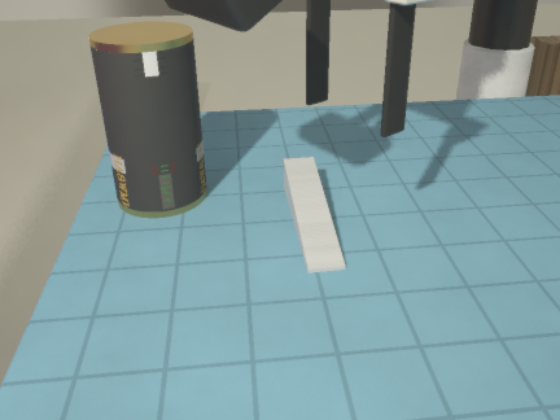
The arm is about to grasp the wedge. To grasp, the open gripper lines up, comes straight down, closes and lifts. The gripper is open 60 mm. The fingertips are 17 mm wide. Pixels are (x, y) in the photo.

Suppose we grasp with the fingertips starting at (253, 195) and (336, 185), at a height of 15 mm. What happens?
It's held firmly, and lifts cleanly.
